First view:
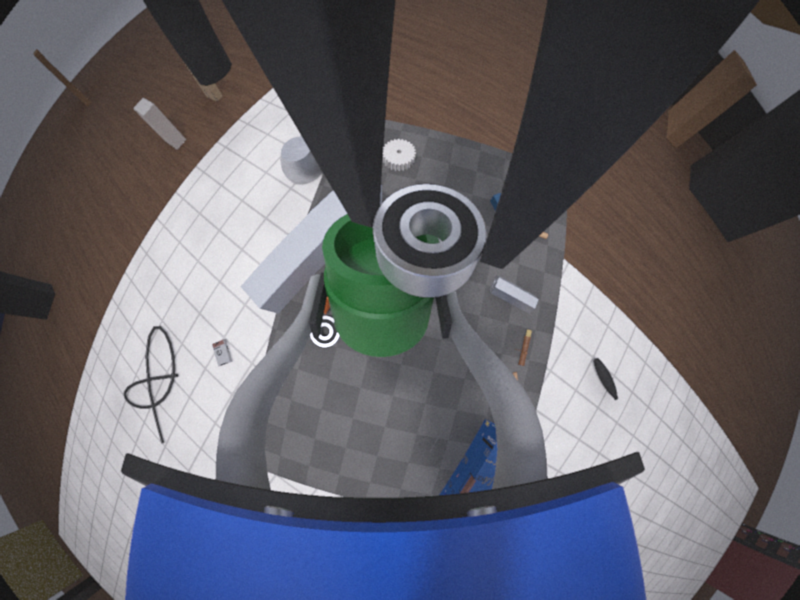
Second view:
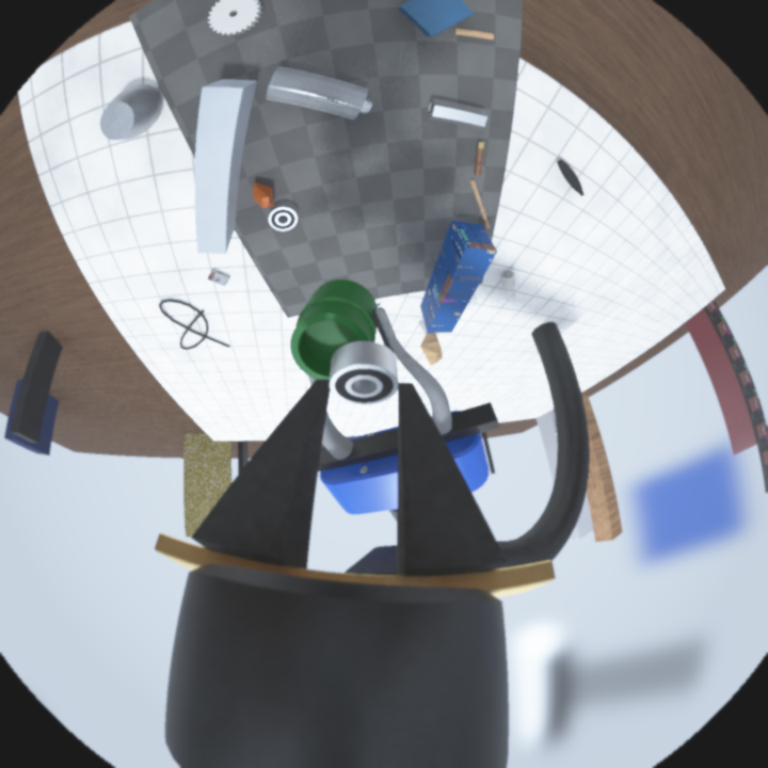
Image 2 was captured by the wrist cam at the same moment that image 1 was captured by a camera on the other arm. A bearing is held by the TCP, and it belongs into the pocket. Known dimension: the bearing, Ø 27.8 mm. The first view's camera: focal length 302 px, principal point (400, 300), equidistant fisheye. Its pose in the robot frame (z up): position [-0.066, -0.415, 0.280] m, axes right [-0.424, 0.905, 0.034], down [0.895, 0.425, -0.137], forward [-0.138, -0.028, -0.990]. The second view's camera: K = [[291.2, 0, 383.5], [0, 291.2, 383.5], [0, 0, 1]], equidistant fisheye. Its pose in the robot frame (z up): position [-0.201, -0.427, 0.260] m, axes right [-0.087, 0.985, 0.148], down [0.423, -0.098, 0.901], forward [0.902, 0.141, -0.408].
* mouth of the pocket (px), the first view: (380, 240)
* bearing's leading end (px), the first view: (426, 250)
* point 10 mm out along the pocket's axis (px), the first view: (380, 214)
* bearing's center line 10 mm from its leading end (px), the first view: (430, 229)
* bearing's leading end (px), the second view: (364, 364)
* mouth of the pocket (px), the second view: (329, 350)
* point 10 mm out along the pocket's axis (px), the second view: (325, 363)
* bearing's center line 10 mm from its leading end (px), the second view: (364, 383)
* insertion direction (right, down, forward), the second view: [0.02, -0.62, 0.78]
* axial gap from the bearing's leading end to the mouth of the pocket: 4.7 mm
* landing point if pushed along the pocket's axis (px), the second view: (364, 358)
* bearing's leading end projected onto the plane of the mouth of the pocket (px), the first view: (425, 262)
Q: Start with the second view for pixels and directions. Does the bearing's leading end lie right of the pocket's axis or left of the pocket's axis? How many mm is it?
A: right, 15.8 mm
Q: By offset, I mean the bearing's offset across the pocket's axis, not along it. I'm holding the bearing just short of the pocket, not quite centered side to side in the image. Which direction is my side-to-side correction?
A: Leftward.
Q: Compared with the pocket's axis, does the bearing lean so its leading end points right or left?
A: left
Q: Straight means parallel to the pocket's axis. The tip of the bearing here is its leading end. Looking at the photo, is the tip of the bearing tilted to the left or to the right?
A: To the left.
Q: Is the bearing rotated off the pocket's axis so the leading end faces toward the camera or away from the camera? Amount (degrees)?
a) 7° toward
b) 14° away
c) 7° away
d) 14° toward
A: d
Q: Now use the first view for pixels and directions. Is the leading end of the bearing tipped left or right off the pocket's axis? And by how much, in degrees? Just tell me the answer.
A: right, 1°
